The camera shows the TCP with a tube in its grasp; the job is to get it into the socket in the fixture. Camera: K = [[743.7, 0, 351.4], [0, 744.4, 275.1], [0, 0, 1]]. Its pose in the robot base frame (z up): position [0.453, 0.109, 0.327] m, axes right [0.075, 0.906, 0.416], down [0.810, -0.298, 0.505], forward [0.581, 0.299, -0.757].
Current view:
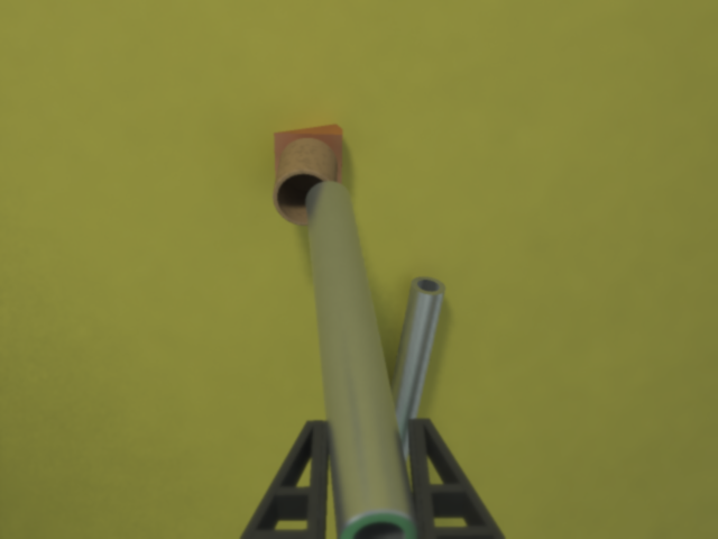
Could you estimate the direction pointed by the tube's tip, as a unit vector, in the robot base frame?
[0.04, 0.33, -0.94]

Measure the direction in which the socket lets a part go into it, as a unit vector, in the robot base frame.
[0.05, 0.41, -0.91]

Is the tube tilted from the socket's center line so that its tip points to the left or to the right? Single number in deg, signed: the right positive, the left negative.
-5

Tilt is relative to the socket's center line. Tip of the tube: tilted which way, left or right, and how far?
5° to the left

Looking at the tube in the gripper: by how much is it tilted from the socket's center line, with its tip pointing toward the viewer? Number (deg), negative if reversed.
-1

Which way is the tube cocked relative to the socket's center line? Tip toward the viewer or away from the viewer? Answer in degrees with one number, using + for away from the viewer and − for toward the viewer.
1

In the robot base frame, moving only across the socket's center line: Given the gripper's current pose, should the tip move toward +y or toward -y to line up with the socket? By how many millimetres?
-y, 7 mm

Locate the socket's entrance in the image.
(304, 198)

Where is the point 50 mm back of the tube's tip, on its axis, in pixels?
(341, 290)

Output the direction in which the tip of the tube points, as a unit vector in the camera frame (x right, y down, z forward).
[-0.09, -0.54, 0.84]

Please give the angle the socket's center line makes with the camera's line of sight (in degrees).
27 degrees

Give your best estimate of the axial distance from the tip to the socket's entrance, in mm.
1 mm

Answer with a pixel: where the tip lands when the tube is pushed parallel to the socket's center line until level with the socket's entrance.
(328, 200)

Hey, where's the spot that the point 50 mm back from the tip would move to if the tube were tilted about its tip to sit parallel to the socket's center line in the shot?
(323, 291)
